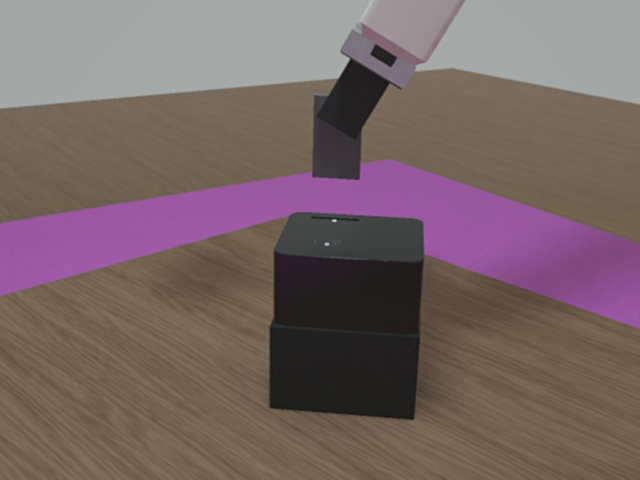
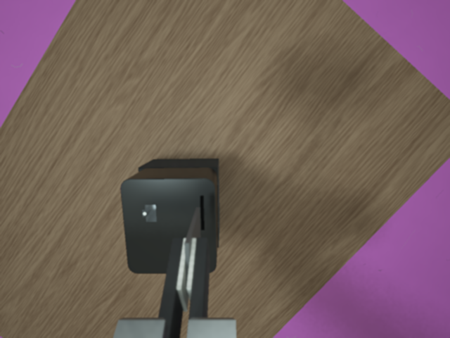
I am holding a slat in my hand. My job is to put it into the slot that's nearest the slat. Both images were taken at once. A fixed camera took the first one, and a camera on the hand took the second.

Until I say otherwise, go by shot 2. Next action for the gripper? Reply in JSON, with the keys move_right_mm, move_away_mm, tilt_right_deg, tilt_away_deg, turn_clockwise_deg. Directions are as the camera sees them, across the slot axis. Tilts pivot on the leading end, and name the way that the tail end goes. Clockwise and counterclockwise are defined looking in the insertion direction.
{"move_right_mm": 0.2, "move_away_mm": 0.1, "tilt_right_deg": 0, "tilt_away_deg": 0, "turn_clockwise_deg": 0}
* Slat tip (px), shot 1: [336, 178]
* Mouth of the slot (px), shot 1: [335, 218]
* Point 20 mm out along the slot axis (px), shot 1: [336, 181]
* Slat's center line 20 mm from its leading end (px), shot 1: [337, 139]
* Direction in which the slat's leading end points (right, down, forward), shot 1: [-0.03, 0.94, 0.34]
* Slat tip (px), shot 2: [198, 226]
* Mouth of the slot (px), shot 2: [202, 213]
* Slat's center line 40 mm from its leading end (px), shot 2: [188, 267]
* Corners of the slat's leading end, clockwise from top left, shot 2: [196, 207], [199, 207], [200, 245], [197, 245]
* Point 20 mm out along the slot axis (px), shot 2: [199, 225]
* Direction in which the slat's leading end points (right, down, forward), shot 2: [0.02, -0.19, 0.98]
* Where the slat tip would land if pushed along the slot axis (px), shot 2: [202, 212]
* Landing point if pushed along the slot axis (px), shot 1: [334, 218]
